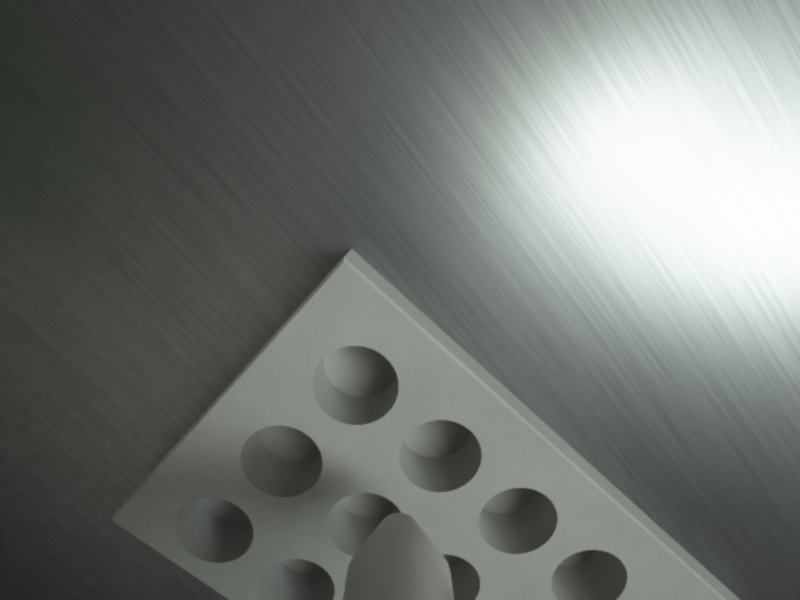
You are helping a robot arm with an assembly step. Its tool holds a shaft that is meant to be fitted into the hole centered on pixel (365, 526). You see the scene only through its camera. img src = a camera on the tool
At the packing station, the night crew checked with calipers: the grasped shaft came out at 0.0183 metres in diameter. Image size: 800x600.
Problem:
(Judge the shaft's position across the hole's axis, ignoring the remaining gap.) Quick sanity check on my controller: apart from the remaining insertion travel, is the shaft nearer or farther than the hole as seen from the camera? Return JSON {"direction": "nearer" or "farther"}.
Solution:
{"direction": "nearer"}
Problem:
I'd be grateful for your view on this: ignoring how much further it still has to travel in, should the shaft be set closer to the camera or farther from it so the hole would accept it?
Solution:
farther
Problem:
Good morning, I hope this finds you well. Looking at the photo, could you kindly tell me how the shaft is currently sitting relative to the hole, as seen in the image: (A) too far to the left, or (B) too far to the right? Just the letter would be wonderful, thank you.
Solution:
B
